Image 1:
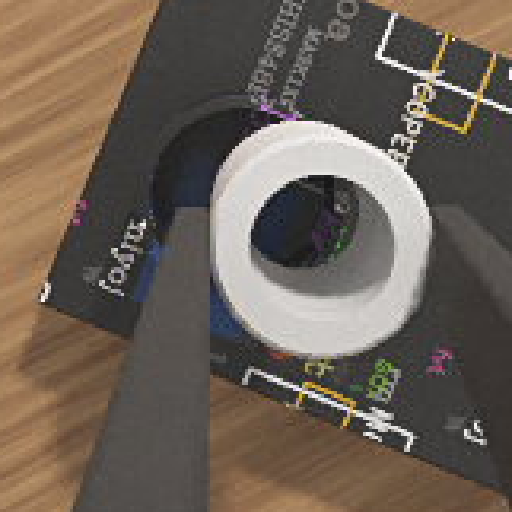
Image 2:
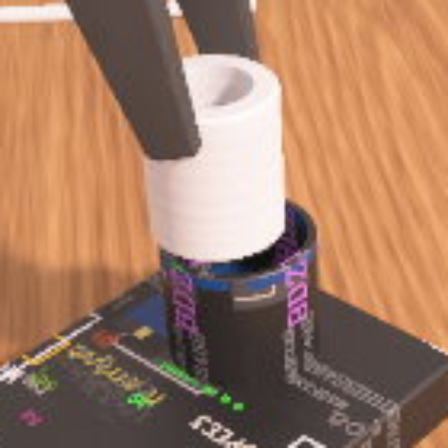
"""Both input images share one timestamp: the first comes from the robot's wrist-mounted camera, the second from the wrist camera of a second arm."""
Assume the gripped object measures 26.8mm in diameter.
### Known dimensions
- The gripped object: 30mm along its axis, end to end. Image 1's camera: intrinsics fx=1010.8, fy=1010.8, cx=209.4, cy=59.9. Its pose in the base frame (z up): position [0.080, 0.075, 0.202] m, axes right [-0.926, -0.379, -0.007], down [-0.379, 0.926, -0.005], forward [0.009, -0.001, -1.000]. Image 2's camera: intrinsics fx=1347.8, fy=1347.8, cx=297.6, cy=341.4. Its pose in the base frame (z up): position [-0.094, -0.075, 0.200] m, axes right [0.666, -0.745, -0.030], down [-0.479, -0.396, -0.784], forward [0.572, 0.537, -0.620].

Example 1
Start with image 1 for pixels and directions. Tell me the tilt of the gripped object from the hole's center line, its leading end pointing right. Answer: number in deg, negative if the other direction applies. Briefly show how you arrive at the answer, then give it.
Leading end at (301, 210)
30 mm back along its center line: (322, 247)
If it were straight, that would be at (322, 247)
The difference has a component of 0.0 px right
At about 8.47 px/mm, that's 0.0 / 8.47 = 0.0 mm
Its rear end leans asin(0.0 / 30) = 0° that way
=> 0
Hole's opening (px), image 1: (241, 202)
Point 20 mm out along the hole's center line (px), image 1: (245, 222)
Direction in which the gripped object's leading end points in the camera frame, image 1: [0.01, 0.00, 1.00]
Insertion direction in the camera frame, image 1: [0.01, 0.00, 1.00]
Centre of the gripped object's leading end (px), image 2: (218, 222)
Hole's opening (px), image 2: (237, 233)
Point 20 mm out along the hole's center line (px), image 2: (231, 148)
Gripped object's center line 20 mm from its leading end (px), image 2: (211, 134)
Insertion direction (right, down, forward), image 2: [0.03, 0.78, 0.62]
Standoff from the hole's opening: 8.0 mm
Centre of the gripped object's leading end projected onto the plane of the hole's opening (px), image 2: (220, 255)
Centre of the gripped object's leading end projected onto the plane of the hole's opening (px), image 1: (296, 203)
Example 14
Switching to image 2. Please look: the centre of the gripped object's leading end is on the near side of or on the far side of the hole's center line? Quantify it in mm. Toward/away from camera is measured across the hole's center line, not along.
7.8 mm to the near side
